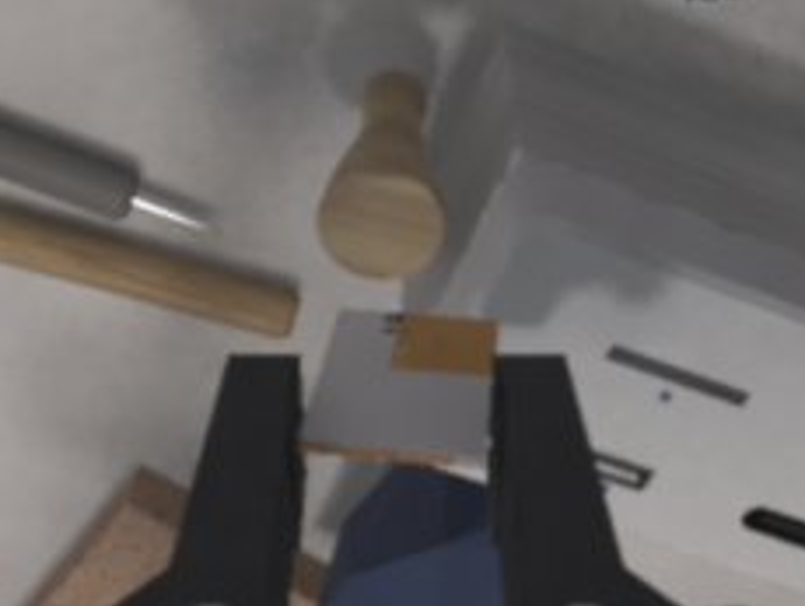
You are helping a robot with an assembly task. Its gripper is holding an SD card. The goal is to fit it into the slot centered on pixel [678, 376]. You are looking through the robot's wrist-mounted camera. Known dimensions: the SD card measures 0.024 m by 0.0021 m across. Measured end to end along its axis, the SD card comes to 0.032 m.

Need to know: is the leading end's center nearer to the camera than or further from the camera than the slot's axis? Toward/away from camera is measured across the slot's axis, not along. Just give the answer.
nearer

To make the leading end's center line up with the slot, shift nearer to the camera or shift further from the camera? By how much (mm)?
further, 22.0 mm

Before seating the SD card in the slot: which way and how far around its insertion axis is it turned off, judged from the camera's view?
counterclockwise 21.6°

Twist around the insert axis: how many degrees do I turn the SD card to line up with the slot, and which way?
21.6°, clockwise

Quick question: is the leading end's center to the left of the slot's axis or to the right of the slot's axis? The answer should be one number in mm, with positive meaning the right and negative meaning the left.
-38.8

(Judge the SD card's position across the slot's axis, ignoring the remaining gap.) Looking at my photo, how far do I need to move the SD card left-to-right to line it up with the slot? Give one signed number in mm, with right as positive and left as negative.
+38.8 mm

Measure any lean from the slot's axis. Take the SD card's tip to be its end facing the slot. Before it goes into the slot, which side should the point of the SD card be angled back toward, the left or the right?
It should be angled back toward the left.

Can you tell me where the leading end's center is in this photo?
[419, 319]

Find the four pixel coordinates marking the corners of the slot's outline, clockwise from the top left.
[613, 343], [751, 393], [741, 407], [604, 358]

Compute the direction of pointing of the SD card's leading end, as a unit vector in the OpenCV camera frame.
[0.13, -0.52, 0.84]

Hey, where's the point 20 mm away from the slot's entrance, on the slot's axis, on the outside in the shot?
[698, 458]

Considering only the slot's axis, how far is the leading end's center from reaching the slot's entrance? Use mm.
8.6 mm

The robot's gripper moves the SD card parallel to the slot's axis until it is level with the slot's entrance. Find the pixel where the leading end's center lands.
[420, 287]

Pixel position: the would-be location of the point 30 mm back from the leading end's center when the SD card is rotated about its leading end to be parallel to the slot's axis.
[411, 451]
